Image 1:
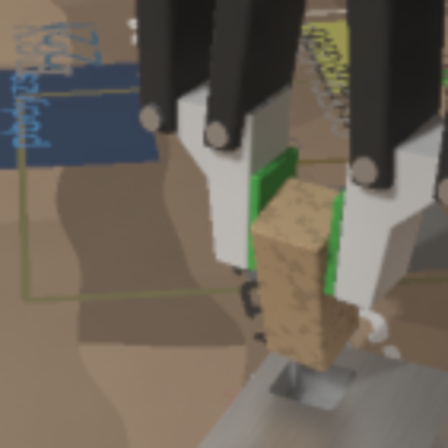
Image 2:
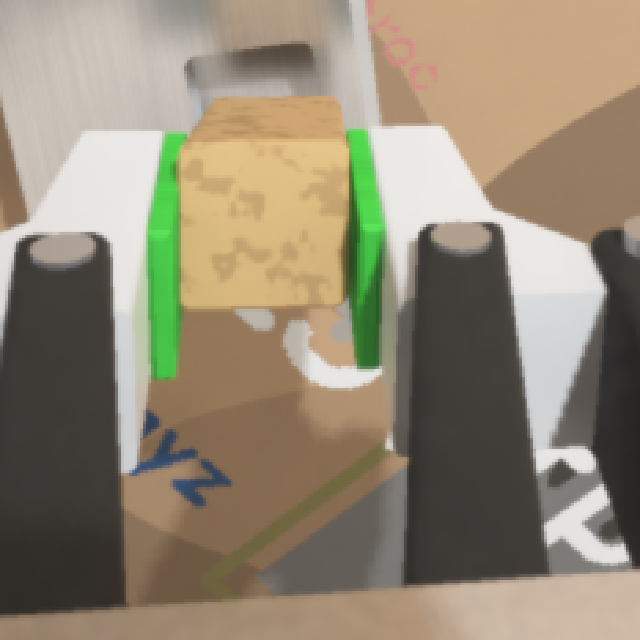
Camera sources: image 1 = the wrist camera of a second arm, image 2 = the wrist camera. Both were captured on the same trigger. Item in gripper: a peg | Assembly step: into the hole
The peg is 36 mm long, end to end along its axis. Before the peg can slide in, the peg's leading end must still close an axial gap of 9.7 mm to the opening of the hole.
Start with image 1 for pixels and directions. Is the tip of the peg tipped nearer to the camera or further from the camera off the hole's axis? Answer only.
further
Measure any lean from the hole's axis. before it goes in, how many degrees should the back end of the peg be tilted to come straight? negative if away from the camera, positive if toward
-17°
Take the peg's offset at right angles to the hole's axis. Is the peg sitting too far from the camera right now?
Yes
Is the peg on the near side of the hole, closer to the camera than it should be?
No
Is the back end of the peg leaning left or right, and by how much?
Left, 6°
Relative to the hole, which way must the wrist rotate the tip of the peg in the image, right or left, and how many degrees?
Left, 6 degrees
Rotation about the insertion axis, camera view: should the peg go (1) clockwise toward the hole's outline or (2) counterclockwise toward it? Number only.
2
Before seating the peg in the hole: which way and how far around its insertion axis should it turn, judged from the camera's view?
counterclockwise 8°
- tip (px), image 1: x=312, y=337
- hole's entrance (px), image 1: x=312, y=382
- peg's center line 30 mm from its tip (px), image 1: x=304, y=236
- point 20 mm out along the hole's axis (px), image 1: x=320, y=303
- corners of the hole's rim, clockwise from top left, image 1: x=293, y=354, x=359, y=371, x=333, y=411, x=266, y=392
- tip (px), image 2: x=275, y=159
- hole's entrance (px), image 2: x=256, y=107
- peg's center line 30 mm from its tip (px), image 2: x=266, y=211
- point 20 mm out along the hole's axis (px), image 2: x=255, y=184
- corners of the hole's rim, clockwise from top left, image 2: x=182, y=58, x=311, y=39, x=328, y=153, x=203, y=172
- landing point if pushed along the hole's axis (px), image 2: x=274, y=123
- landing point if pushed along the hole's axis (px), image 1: x=309, y=373
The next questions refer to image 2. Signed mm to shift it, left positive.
2.2 mm
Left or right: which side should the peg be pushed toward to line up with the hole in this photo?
left
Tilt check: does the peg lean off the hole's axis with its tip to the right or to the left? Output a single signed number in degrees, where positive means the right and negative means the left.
2
